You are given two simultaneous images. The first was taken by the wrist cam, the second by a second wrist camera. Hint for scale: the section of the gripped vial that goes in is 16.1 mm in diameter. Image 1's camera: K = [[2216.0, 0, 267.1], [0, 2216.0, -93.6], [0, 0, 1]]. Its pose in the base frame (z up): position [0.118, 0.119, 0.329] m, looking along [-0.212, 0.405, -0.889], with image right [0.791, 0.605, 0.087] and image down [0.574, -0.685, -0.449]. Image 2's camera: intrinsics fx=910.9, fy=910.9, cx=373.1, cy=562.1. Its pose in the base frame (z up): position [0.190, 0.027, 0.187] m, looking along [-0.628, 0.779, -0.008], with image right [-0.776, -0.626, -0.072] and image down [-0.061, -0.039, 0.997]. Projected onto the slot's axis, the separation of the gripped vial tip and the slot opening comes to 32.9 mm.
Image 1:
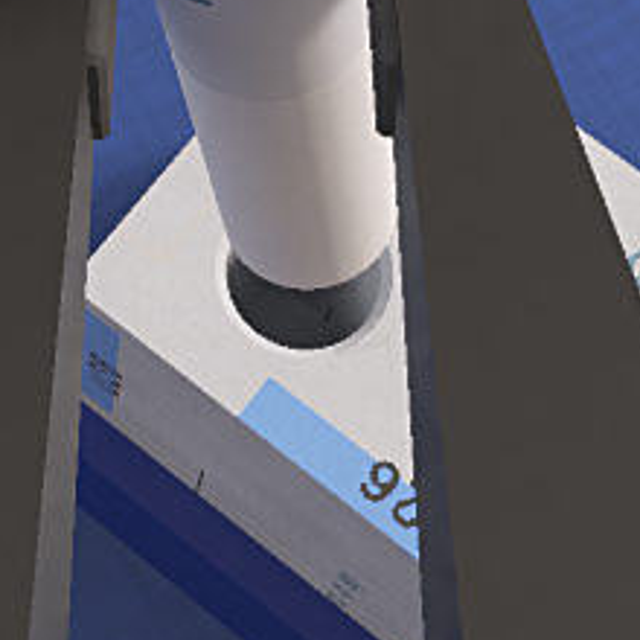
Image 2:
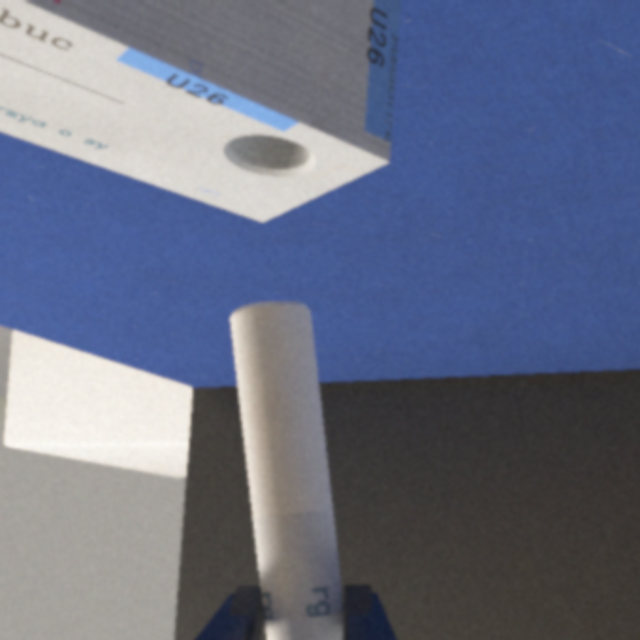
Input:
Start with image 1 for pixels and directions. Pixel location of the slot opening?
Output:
[304, 270]

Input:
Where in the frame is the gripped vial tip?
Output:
[310, 209]

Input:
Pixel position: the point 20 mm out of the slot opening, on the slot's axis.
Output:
[325, 208]

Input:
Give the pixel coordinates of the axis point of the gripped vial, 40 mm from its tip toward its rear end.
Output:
[269, 12]

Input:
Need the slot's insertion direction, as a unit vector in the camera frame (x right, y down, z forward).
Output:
[-0.09, 0.45, 0.89]

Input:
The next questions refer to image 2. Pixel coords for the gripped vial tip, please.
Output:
[270, 310]

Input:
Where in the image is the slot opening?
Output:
[269, 156]

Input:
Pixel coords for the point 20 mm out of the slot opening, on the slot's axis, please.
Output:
[262, 253]

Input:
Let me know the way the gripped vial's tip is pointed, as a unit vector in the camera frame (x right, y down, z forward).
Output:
[-0.11, -0.99, -0.05]

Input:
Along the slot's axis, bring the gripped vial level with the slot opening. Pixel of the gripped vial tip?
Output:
[282, 147]

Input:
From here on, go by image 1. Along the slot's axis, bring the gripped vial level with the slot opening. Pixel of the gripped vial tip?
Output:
[277, 311]

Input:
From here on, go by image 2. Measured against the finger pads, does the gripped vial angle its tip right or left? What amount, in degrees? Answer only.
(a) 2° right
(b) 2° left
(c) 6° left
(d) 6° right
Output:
c

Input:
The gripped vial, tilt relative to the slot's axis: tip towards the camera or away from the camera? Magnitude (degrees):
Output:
Towards, 2°

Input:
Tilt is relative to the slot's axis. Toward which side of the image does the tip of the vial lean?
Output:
Left

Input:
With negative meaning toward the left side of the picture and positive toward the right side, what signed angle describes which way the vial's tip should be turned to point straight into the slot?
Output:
+11°

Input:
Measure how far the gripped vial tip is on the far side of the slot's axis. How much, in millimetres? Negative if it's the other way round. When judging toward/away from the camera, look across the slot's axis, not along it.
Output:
-4.9

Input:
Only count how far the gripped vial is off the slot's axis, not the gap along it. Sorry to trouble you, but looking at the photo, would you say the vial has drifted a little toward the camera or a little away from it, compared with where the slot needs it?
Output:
toward
